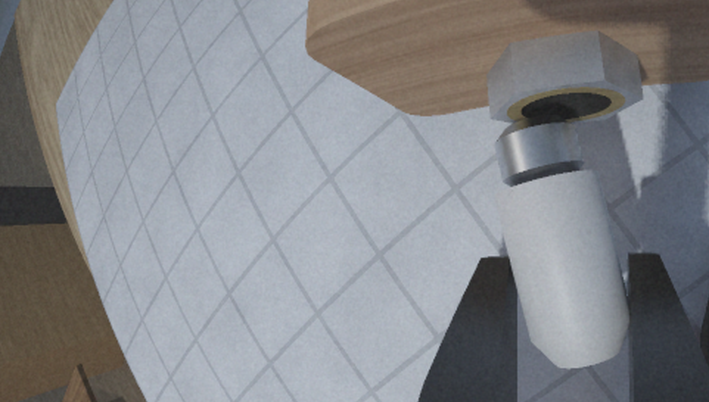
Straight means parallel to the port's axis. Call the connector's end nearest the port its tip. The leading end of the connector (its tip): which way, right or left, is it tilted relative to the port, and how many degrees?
Left, 6.8°
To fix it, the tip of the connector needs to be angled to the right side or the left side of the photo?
It needs to be angled to the right side.
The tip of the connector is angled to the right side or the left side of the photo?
It is angled to the left side.
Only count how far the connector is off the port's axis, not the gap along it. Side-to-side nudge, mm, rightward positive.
8 mm
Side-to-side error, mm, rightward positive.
-8 mm
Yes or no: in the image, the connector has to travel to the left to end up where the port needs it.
No
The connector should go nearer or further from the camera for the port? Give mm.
Nearer, 7 mm.
